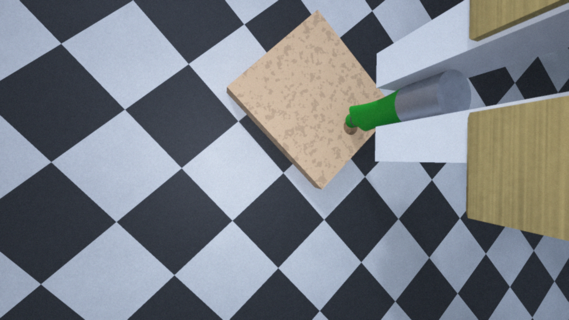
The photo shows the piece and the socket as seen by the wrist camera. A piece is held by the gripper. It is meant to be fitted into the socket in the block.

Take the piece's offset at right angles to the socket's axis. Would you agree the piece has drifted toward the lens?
No
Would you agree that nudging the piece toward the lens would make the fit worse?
No
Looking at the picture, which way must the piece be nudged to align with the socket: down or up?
Down
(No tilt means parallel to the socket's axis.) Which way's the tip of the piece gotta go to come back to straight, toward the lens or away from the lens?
Away
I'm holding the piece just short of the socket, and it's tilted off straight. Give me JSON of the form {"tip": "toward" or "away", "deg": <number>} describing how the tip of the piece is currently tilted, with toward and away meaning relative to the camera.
{"tip": "toward", "deg": 3}
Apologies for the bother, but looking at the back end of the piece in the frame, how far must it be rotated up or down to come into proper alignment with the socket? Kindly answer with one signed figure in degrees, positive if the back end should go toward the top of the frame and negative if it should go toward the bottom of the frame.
+2°
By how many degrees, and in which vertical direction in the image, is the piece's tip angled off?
2° up
